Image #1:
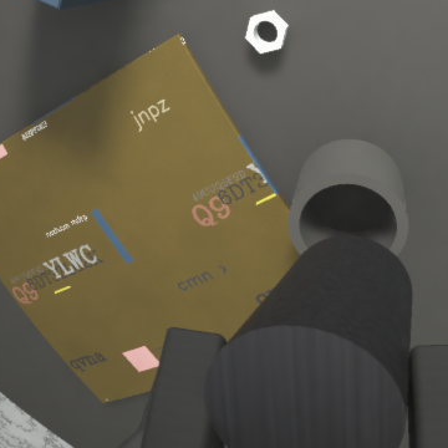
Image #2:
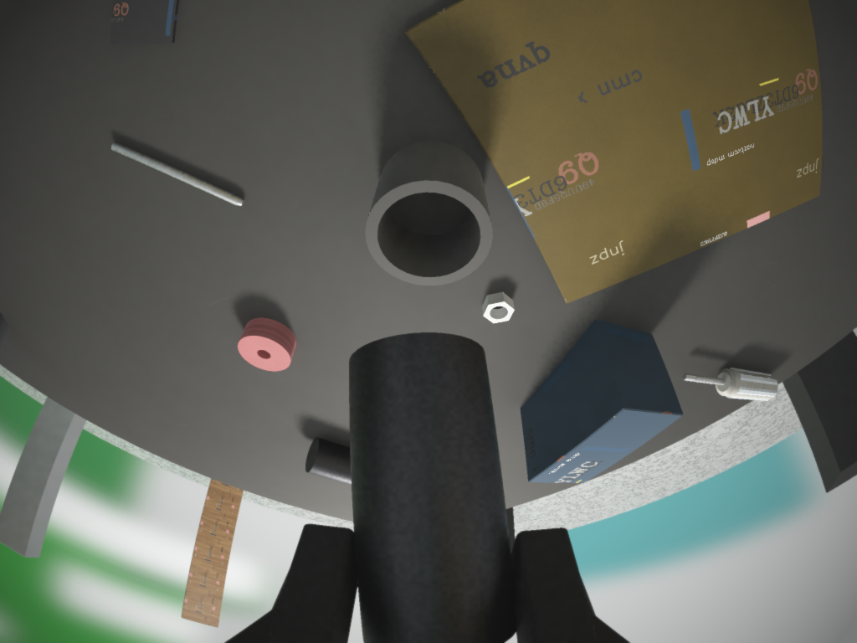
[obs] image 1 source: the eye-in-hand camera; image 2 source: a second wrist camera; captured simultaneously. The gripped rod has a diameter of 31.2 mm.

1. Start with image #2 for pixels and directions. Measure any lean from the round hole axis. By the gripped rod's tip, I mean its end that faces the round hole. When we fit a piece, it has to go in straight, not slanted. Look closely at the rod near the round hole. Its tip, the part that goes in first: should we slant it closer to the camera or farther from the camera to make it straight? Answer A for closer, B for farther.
B
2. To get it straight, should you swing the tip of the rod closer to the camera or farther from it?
farther
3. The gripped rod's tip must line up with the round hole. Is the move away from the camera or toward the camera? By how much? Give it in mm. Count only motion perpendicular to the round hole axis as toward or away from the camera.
toward, 4.1 mm
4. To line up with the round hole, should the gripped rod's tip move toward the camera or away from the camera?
toward
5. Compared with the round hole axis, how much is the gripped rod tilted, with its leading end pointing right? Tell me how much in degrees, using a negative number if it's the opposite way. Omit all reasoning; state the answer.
-7
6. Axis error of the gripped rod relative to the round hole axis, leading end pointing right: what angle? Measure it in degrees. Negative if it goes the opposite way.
-7
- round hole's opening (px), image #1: (348, 227)
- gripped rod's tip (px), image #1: (349, 293)
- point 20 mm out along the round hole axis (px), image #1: (346, 258)
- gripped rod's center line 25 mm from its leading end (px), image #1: (335, 330)
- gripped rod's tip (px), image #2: (417, 362)
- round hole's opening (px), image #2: (428, 238)
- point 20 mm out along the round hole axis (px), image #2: (426, 280)
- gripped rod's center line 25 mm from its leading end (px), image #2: (425, 472)
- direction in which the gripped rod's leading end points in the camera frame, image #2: [-0.08, -0.88, 0.46]
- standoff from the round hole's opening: 43.8 mm
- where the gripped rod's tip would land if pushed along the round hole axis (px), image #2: (424, 248)
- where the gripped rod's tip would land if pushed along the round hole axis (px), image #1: (353, 216)
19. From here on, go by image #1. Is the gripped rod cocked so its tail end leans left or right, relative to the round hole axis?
left
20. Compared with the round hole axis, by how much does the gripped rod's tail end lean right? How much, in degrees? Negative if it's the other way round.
-6
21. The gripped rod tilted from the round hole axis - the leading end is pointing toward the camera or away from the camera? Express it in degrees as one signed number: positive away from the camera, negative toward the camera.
15
